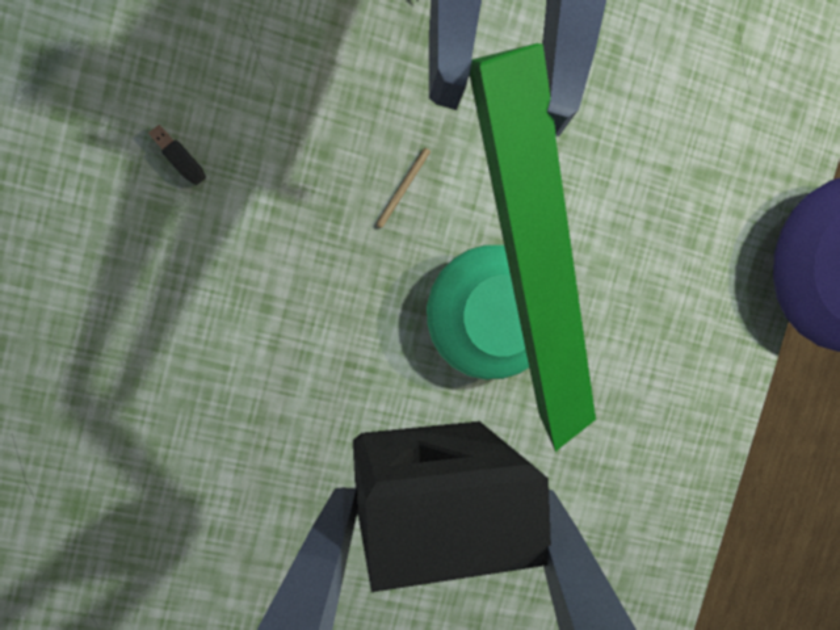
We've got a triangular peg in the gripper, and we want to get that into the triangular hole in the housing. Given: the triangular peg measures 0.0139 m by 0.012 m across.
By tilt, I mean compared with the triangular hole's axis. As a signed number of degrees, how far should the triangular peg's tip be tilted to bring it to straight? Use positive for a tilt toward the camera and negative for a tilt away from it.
+26°

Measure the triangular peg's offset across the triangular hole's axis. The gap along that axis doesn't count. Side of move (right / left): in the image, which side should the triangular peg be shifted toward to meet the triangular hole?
Left

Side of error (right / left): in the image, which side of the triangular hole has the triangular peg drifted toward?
Right

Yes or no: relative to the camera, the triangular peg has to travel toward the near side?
Yes

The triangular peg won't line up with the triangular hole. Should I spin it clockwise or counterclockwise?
Spin it 20° clockwise.

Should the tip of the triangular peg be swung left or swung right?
It should be swung left.

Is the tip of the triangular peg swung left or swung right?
It's swung right.

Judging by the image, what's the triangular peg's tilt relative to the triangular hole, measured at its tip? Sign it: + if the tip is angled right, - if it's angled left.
9°
